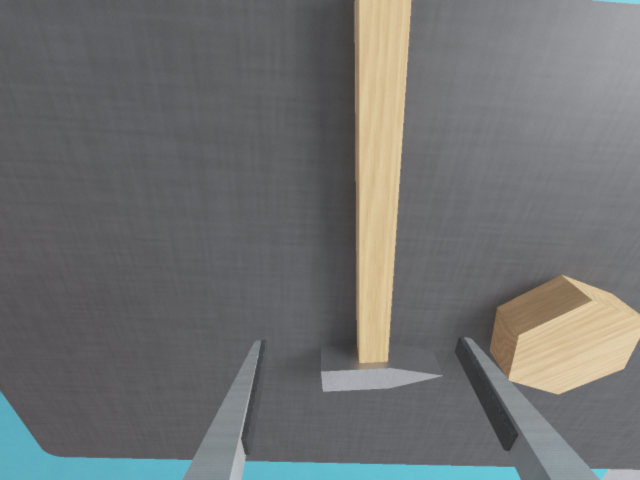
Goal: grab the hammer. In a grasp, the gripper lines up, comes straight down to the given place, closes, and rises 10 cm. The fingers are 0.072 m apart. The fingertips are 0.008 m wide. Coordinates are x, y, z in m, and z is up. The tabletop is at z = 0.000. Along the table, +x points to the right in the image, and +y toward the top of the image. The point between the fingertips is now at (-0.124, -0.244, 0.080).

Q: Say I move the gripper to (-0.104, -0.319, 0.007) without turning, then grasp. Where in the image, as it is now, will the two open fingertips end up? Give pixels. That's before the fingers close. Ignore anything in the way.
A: (319, 339) and (419, 338)

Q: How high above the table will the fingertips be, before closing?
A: 0.007 m

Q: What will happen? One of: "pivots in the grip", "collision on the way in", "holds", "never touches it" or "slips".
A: holds
